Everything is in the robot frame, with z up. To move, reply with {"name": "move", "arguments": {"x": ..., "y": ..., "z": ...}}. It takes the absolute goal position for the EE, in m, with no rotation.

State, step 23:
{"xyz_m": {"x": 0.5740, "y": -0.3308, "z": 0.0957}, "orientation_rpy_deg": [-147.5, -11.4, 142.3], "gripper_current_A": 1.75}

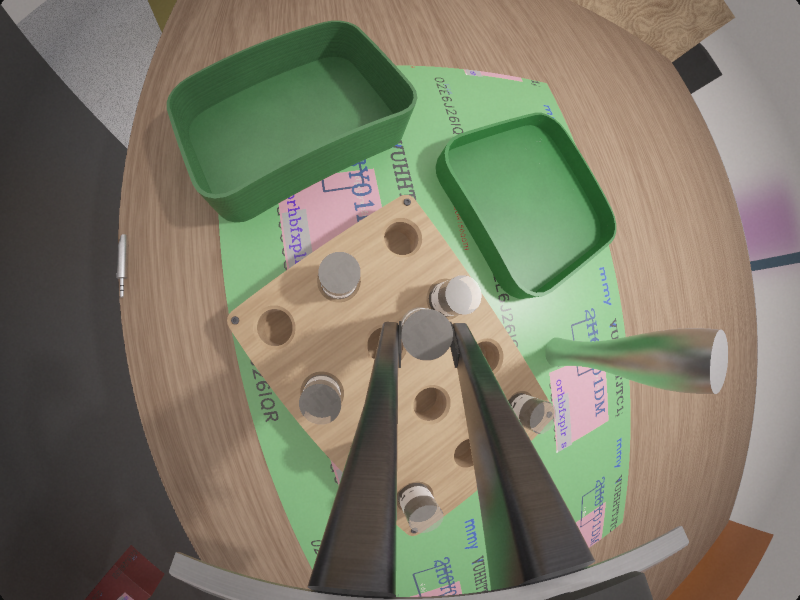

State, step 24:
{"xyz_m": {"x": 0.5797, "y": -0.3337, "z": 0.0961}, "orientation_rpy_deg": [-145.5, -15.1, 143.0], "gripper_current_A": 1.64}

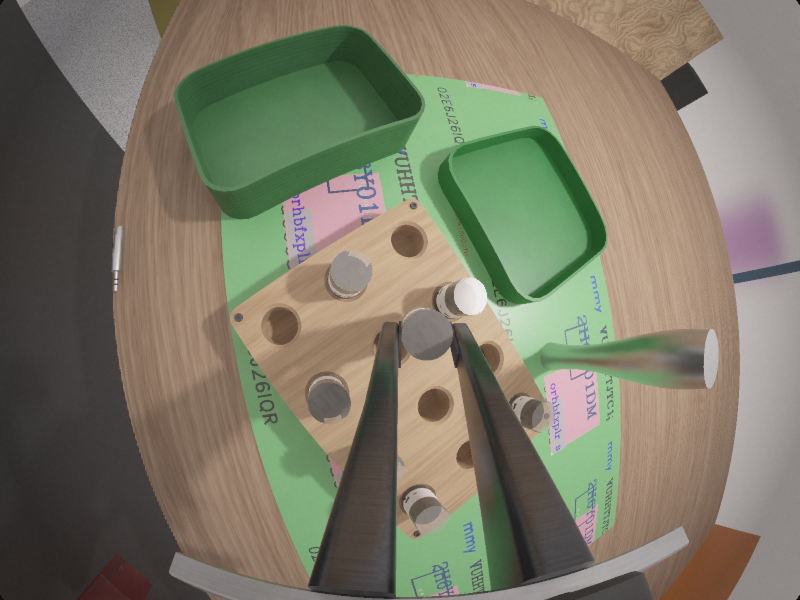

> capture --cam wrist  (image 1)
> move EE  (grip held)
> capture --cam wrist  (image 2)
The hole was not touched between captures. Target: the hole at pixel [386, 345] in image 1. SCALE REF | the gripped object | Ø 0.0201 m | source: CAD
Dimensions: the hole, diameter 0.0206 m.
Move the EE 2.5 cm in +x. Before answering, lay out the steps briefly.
Now at {"x": 0.5797, "y": -0.3337, "z": 0.0961}
Move by {"x": 0.0250, "y": 0.0000, "z": 0.0000}
x: 0.5797 + 0.0250 = 0.6047
y: -0.3337 + 0.0000 = -0.3337
z: 0.0961 + 0.0000 = 0.0961
So: {"name": "move", "arguments": {"x": 0.6047, "y": -0.3337, "z": 0.0961}}
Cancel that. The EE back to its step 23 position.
{"name": "move", "arguments": {"x": 0.5740, "y": -0.3308, "z": 0.0957}}
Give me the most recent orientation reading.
[-145.5, -15.1, 143.0]
